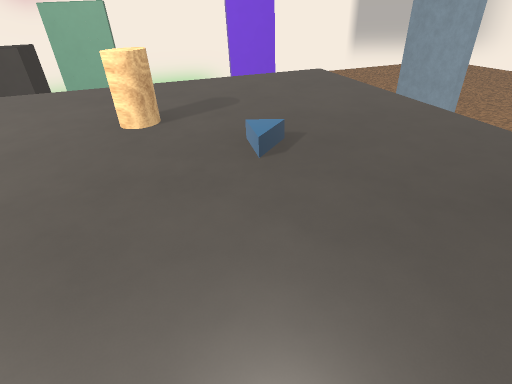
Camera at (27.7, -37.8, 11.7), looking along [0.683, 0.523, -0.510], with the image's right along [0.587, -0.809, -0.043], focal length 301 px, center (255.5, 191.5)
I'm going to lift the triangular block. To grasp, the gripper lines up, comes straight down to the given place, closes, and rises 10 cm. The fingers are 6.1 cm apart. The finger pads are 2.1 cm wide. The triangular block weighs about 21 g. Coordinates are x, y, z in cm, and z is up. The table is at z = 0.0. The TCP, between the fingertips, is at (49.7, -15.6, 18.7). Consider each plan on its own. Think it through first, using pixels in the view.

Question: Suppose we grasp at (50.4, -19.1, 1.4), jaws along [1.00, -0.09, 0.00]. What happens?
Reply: Open fingertips: (220, 141) and (261, 124)
Their height above the table: 1.4 cm
Way in: a finger hits the triangular block at (266, 119).
Answer: A finger hits the triangular block on the way in.

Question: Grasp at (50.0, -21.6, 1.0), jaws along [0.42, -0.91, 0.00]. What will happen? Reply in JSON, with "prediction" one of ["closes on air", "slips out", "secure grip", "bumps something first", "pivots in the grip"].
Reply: Open fingertips: (229, 140) and (291, 142)
Their height above the table: 1.0 cm
Way in: clear.
The fingers overlap it by 1.1 cm from their tips.
Width at the pads: 2.0 cm
Once gripped, the pads press on it about 20° from head-on.
Weight: about 21 g
Center of mass: (263, 134), 1.8 cm horizontally from the middle of where it's gripped
The pads can hold that.
Answer: {"prediction": "secure grip"}

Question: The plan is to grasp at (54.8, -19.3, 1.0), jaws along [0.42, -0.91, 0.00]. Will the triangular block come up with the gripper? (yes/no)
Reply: Open fingertips: (242, 123) and (296, 124)
Their height above the table: 1.0 cm
Way in: clear.
Between the pads: nothing. They close 0.4 cm to the side of it.
Answer: no

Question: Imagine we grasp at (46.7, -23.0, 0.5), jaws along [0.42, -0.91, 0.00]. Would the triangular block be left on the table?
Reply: Open fingertips: (218, 161) and (286, 164)
Their height above the table: 0.5 cm
Way in: clear.
Between the pads: nothing. They close 1.0 cm to the side of it.
Answer: Yes
